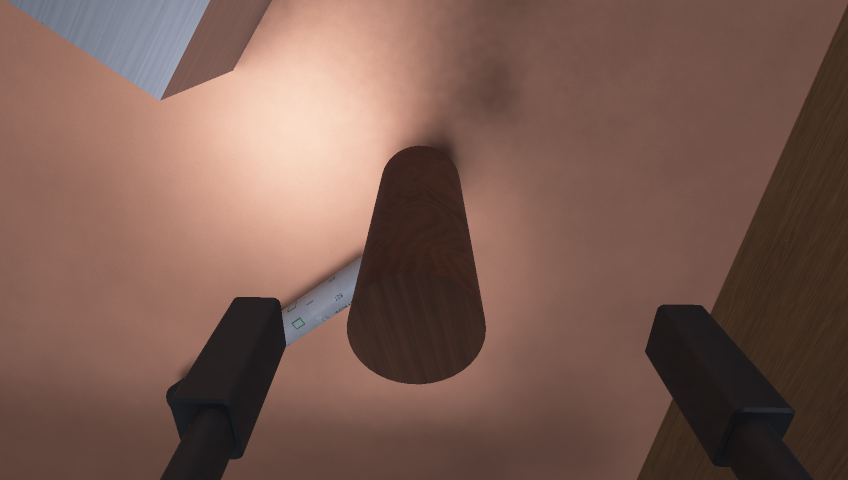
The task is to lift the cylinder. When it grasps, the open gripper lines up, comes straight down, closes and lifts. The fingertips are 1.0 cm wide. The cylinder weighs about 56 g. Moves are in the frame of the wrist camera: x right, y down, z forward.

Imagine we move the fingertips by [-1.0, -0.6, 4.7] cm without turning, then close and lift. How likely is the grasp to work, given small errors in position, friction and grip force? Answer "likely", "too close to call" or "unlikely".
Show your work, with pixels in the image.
Open fingertips: [296, 276] and [546, 280]
Their height above the table: 7.0 cm
Way in: clear.
The fingers overlap it by 3.2 cm from their tips.
Width at the pads: 3.3 cm
Once gripped, the pads press on it head-on.
Weight: about 56 g
Center of mass: [419, 237], 0.5 cm horizontally from the middle of where it's gripped
The pads can hold that.
Answer: likely

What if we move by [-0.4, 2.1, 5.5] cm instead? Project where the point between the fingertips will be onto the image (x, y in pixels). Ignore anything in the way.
[439, 359]

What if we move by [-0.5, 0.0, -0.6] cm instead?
[447, 331]

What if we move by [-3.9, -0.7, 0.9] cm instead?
[291, 287]

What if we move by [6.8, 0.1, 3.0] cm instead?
[708, 311]
